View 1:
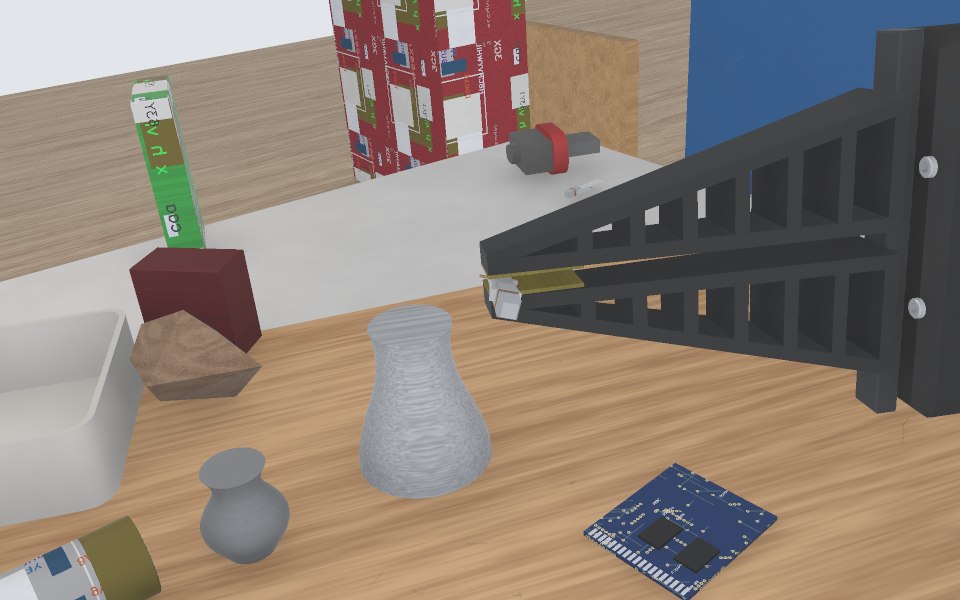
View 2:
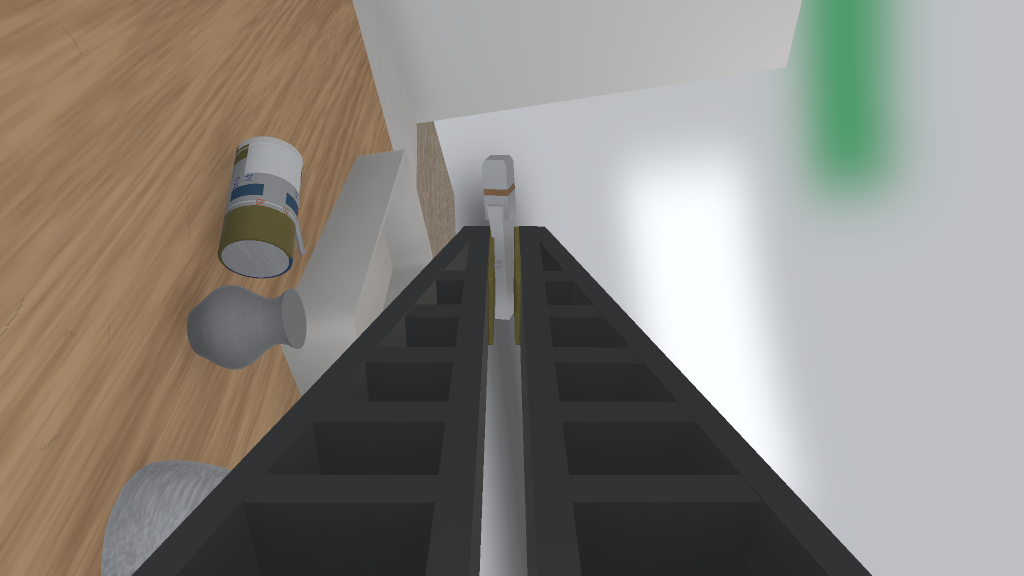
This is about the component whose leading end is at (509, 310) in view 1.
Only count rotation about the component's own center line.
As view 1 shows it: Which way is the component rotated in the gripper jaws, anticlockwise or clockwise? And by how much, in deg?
clockwise, 17°
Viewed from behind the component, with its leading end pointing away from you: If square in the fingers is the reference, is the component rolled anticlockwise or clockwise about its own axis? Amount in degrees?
anticlockwise, 17°
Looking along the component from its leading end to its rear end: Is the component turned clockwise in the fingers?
yes
